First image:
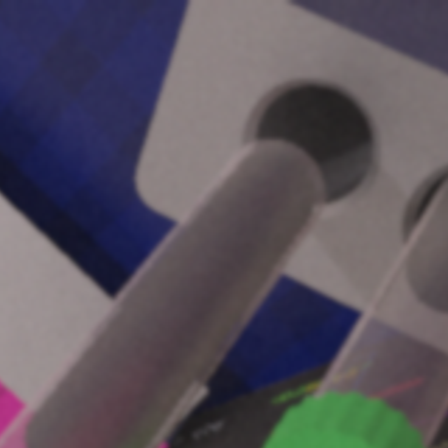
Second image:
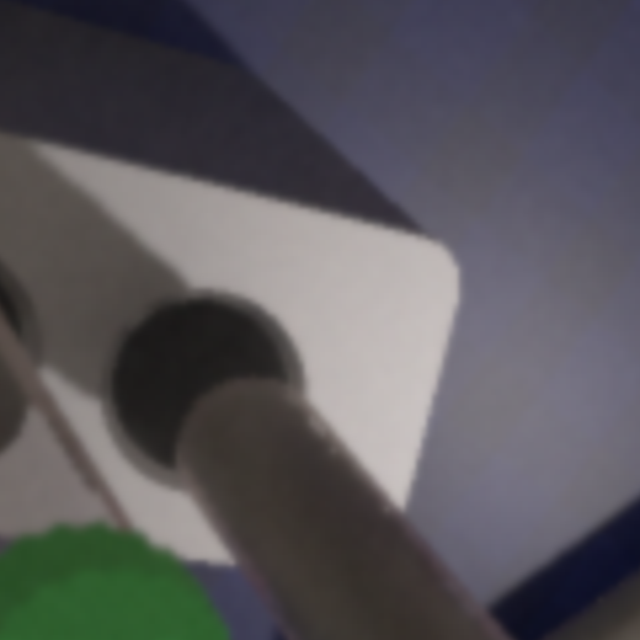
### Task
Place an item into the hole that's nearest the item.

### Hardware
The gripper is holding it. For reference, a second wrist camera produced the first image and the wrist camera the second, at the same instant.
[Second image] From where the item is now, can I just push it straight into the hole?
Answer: Yes. It's lined up and straight, so slide it straight in.

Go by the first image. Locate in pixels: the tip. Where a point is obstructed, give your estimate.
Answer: (276, 188)

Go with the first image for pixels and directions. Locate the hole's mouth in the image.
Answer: (309, 151)

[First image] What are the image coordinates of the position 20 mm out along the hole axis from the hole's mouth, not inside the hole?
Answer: (255, 221)

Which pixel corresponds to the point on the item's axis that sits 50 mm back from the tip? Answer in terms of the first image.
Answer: (109, 407)

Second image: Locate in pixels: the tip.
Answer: (249, 449)

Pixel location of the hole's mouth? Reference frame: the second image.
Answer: (205, 394)

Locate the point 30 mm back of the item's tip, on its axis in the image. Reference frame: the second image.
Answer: (370, 607)

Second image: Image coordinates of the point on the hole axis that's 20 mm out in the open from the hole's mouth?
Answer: (275, 488)

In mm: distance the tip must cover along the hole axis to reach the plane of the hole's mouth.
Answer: 11.5 mm

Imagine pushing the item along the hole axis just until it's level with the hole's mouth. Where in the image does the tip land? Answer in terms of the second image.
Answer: (210, 396)

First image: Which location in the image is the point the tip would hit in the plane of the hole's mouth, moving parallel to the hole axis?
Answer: (306, 149)
